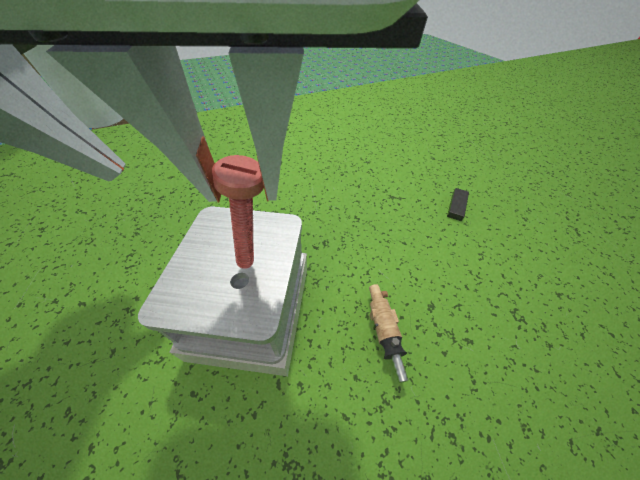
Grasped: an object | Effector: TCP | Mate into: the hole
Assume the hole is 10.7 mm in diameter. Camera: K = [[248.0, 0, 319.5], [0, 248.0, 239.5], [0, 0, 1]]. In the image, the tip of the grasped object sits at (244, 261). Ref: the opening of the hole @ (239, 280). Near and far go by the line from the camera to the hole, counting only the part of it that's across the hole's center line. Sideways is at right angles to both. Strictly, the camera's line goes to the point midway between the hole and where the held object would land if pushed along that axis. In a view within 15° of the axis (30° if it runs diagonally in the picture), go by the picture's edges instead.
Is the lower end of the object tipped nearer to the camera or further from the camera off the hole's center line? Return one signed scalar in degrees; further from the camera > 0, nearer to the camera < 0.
+6.1

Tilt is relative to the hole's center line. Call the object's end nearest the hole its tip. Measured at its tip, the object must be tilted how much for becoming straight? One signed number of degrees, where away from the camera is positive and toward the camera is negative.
-6.1°

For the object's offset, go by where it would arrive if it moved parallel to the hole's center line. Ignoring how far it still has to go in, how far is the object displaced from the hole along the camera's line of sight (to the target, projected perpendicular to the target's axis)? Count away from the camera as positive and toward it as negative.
+6 mm

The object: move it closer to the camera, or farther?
Closer

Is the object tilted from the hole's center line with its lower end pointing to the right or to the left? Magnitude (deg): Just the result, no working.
8.4° left

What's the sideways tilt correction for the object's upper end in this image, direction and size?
Left, 8.4°

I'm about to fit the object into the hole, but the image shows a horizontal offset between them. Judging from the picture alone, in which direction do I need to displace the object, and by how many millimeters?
Left, 7 mm.

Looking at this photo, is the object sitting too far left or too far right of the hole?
It's sitting too far right.
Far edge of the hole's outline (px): (236, 273)
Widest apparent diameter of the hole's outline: 20 px
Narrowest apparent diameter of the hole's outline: 15 px
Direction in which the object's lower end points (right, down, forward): [-0.20, 0.60, 0.77]
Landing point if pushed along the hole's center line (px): (247, 268)
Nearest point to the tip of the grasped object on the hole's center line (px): (236, 274)
